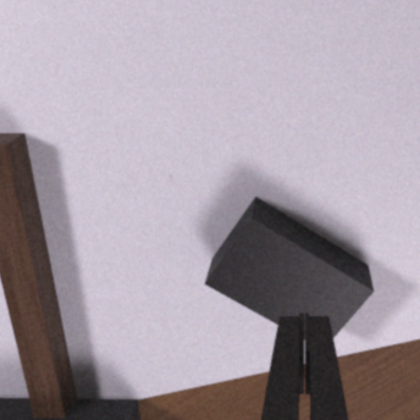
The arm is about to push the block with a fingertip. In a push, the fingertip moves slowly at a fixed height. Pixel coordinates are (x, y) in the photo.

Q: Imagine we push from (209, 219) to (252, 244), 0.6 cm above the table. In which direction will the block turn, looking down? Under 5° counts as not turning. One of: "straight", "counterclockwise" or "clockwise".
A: straight
